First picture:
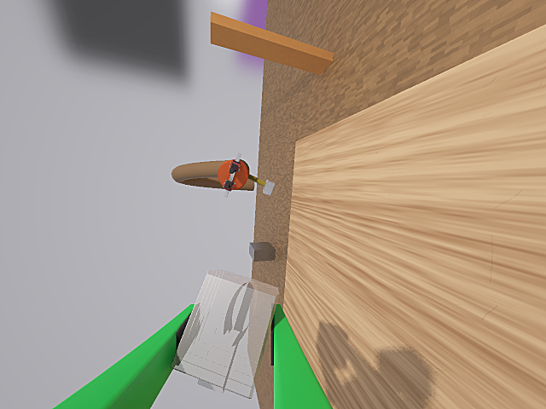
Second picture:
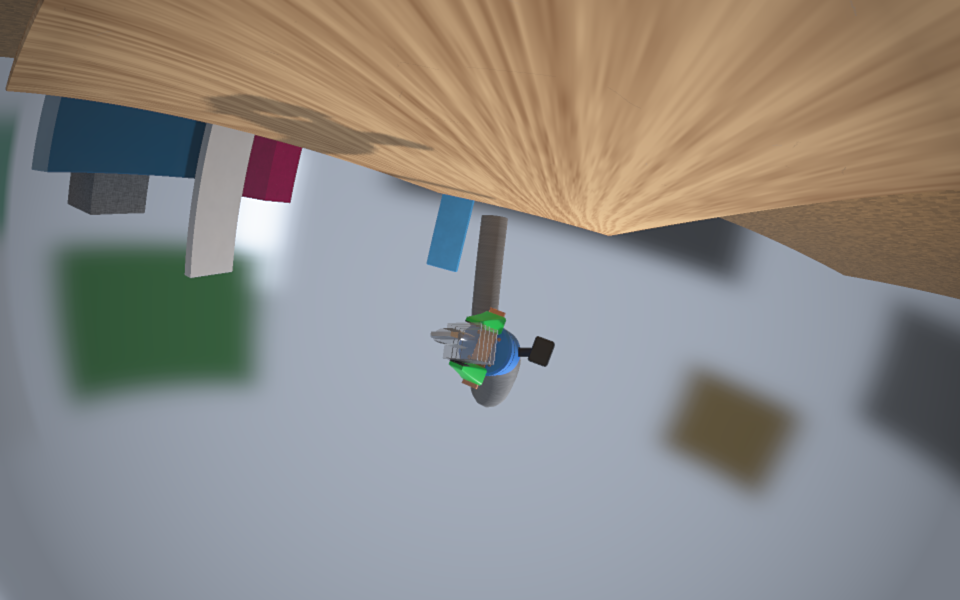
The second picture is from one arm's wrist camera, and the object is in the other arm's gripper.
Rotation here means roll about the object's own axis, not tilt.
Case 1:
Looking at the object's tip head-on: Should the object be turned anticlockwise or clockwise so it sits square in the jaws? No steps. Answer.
clockwise

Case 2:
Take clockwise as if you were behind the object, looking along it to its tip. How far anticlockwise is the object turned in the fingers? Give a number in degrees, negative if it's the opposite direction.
-16.8

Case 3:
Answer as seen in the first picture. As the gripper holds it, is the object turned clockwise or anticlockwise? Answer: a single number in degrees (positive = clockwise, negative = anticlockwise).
16.8

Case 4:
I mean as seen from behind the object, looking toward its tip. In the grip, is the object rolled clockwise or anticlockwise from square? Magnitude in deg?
16.8° clockwise
